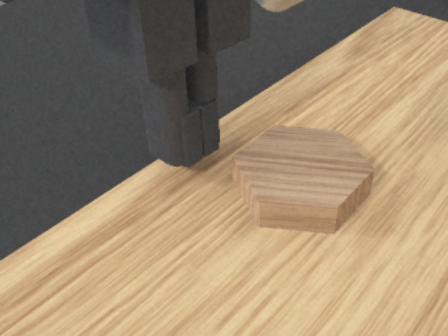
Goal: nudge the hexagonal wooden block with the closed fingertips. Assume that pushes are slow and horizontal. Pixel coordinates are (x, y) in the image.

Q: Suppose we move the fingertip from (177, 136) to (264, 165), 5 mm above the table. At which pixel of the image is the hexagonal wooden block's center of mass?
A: (301, 175)

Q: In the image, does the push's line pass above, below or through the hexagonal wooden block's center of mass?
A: Through it

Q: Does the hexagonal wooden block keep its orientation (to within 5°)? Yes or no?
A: Yes
